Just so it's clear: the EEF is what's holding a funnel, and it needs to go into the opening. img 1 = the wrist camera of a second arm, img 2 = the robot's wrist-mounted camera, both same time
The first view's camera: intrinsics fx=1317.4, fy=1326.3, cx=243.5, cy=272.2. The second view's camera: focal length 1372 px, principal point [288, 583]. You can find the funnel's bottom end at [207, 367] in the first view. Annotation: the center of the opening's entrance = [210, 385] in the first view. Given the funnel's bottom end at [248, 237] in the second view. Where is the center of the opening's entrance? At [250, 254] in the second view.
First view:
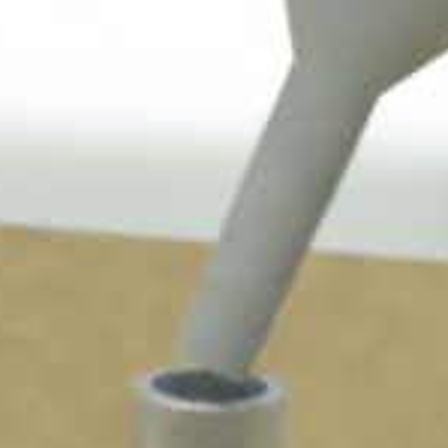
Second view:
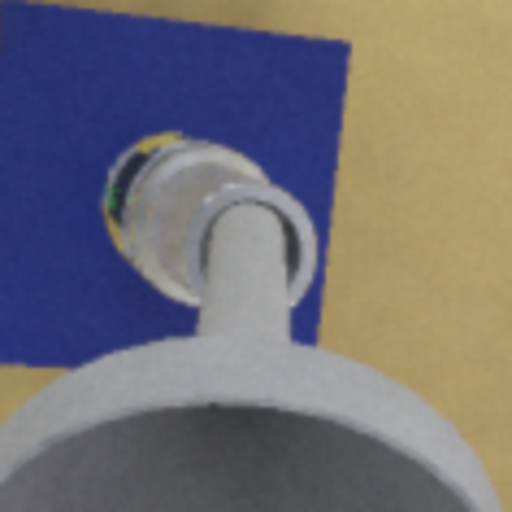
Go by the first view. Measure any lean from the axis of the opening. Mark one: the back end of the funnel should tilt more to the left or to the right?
left
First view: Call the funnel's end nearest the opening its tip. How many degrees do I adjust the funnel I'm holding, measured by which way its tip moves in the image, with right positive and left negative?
21°
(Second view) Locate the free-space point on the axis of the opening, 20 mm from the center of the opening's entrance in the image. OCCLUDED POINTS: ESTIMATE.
[282, 274]
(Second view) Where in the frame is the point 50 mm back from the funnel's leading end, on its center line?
[238, 430]
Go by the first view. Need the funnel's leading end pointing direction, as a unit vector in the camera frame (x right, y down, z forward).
[-0.41, 0.91, -0.02]
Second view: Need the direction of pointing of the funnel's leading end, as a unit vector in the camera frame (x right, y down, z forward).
[0.00, -0.65, 0.76]
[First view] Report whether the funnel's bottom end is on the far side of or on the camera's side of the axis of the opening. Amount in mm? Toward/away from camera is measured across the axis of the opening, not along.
camera's side, 3.2 mm
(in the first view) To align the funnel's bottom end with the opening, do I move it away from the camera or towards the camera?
away
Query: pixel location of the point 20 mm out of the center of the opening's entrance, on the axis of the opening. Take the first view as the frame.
[216, 239]
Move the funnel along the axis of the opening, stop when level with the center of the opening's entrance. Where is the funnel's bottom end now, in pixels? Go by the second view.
[243, 234]
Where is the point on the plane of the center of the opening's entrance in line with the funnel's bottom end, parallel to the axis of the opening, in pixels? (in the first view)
[206, 391]
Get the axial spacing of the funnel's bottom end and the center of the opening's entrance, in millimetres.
3.3 mm
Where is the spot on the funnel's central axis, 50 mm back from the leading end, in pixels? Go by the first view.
[359, 25]
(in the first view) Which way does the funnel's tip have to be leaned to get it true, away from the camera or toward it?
Away
